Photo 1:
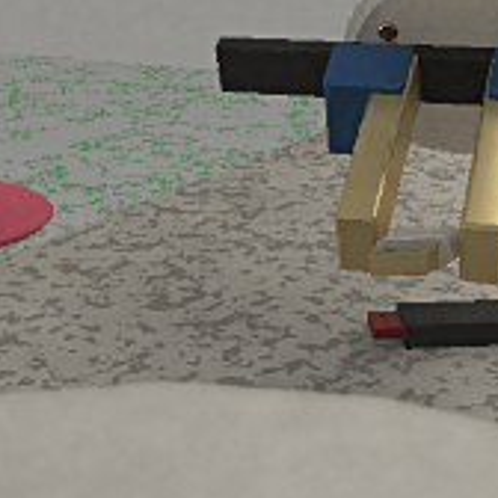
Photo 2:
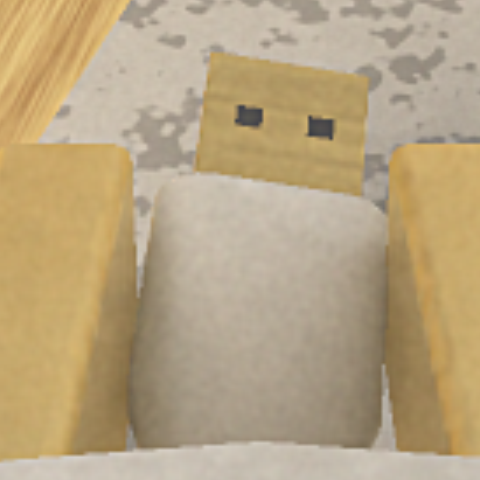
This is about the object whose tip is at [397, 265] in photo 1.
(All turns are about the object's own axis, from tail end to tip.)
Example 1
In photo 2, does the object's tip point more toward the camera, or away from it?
Away
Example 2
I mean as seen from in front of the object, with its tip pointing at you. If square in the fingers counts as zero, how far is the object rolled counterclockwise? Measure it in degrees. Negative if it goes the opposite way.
8
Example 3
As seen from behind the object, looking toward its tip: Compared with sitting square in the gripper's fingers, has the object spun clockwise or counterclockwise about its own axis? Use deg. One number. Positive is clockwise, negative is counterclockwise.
8
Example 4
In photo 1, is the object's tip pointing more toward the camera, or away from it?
Toward
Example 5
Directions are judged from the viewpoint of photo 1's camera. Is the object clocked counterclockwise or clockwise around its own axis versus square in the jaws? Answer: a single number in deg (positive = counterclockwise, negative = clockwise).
8
